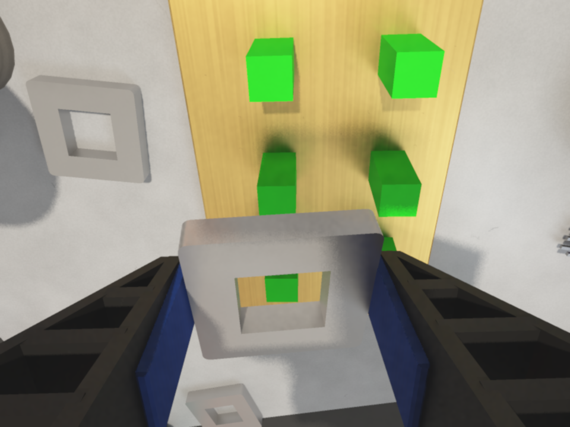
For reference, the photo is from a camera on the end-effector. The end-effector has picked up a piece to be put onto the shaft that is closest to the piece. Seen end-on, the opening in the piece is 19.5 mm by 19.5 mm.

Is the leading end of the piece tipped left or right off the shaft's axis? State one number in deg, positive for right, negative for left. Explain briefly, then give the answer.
Leading end at [280, 277]
10 mm back along its center line: [284, 314]
If it were straight, that would be at [278, 310]
The difference has a component of 6.5 px right
At about 4.74 px/mm, that's 6.5 / 4.74 = 1.4 mm
Its rear end leans asin(1.4 / 10) = 8° that way, so its leading end points left
Final answer: -8

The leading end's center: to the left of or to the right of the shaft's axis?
Right

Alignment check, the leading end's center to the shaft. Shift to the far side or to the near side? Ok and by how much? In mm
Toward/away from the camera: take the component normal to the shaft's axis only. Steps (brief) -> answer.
Leading end at [280, 277], shaft at [276, 202]
Gap along the axis ≈ 48.3 mm
Pushed straight on, it lands at [286, 177]
Its miss has a component of 25.8 px to the near side
Scale that way ≈ 2.55 px/mm
Offset = 25.8 / 2.55 = 10.1 mm
Final answer: Far side, 10.1 mm

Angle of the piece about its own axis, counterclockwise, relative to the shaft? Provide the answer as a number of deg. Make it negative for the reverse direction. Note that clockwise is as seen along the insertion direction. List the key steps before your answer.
Across its leading end, its midline runs from [194, 284] to [363, 271]
Matched to the shaft, that would run from [195, 286] to [363, 269]
So it's rolled about 2° clockwise
Final answer: -2

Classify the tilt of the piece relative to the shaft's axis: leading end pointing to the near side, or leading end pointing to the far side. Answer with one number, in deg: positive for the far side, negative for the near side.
-6

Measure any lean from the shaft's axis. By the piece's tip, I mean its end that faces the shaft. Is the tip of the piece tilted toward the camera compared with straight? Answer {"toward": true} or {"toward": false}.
{"toward": true}

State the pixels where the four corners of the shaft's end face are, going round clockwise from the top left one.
[256, 186], [295, 185], [295, 217], [259, 218]

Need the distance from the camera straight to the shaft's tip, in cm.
13.9 cm

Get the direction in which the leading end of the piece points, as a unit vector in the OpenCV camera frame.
[-0.10, -0.63, 0.77]
